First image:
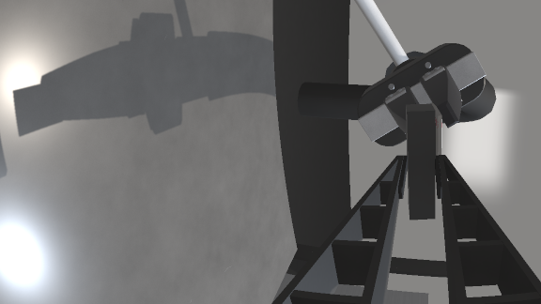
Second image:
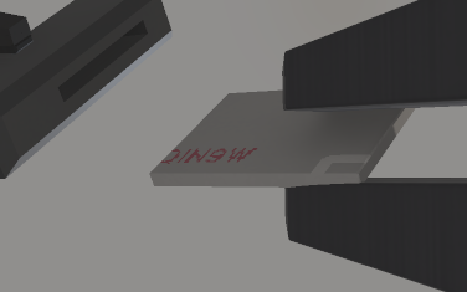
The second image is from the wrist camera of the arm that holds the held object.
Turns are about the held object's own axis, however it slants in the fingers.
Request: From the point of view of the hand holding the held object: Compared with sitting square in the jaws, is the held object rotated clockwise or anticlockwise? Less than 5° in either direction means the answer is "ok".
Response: anticlockwise
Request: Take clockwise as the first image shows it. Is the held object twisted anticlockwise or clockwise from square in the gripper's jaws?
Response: clockwise
